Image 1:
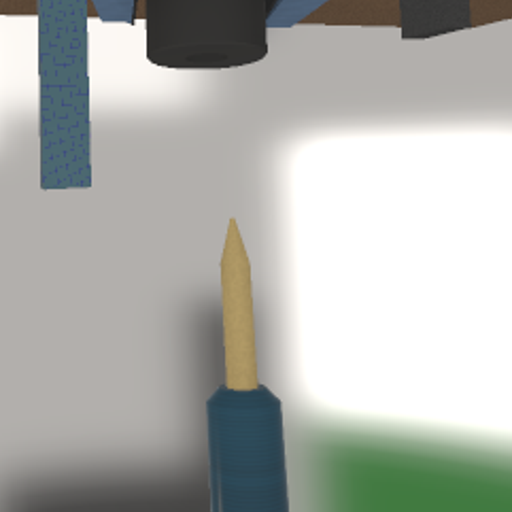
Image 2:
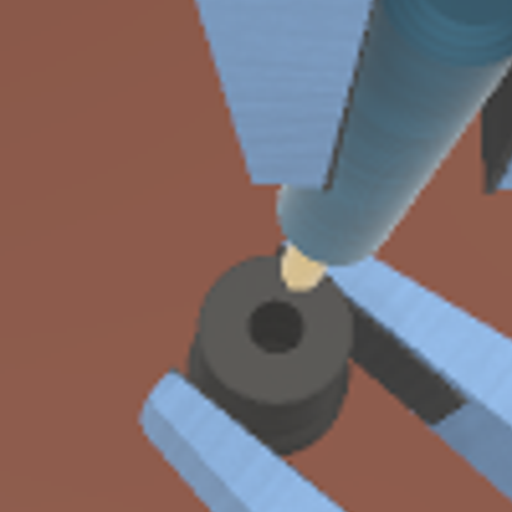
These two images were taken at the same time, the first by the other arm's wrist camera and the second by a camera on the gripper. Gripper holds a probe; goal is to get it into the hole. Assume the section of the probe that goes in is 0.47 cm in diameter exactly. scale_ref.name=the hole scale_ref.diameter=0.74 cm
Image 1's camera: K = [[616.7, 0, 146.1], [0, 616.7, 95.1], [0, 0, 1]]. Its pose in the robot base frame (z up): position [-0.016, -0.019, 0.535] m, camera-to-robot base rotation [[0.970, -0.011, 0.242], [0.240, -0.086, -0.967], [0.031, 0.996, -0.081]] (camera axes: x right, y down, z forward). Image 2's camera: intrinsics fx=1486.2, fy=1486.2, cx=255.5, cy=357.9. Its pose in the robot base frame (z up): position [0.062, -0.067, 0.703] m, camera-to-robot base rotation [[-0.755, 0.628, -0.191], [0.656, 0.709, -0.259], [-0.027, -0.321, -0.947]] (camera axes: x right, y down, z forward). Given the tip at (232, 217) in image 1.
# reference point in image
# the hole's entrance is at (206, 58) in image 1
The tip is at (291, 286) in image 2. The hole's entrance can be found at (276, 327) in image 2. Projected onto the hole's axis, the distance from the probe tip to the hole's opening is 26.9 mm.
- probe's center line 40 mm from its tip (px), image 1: (249, 501)
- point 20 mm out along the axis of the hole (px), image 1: (210, 175)
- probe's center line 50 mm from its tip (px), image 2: (387, 119)
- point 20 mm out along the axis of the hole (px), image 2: (285, 274)
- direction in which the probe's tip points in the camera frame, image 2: [-0.13, 0.22, 0.97]
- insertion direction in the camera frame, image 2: [-0.04, 0.29, 0.96]
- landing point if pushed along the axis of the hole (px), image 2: (278, 355)
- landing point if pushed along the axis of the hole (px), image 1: (226, 54)

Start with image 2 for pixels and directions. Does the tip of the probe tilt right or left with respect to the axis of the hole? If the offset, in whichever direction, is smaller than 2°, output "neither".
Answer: left

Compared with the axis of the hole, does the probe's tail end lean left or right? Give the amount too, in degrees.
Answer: right, 6°

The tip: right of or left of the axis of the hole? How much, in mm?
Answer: right, 0.9 mm

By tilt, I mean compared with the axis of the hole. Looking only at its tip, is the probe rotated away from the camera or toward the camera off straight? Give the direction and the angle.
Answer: Away from the camera, 3°

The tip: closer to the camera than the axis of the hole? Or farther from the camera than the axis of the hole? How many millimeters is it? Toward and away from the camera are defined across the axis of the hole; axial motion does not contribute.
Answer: closer, 3.8 mm
